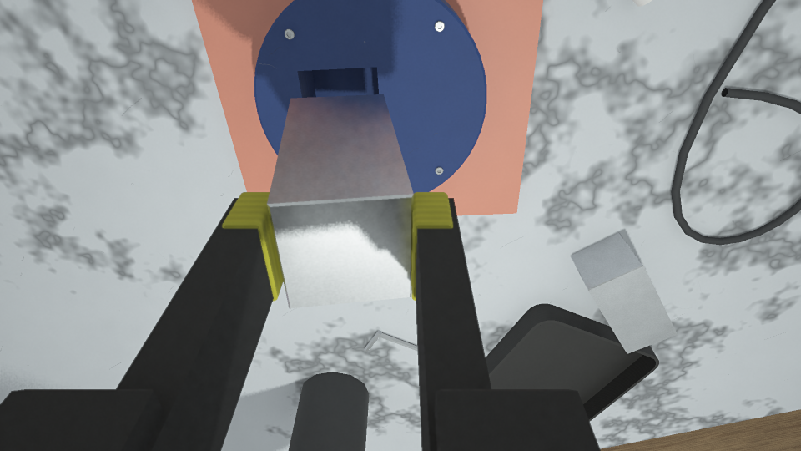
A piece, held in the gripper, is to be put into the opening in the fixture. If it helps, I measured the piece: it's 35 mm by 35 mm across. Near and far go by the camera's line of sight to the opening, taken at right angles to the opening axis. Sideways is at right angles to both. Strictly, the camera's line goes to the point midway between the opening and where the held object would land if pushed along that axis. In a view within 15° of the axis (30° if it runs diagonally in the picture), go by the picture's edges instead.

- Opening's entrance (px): (342, 108)
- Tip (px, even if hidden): (341, 138)
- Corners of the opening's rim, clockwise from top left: (297, 71), (376, 67), (382, 142), (310, 145)
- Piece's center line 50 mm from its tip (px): (344, 204)
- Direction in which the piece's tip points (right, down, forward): [-0.13, -0.57, 0.81]
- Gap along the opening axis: 35.9 mm
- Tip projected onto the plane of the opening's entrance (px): (349, 108)
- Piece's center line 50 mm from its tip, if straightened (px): (322, 203)

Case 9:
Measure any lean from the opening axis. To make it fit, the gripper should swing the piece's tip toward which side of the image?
Right

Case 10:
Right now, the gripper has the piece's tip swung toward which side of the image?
Left

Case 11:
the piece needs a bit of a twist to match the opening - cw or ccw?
ccw

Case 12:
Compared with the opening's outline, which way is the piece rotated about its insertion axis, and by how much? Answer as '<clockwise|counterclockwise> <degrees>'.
clockwise 3
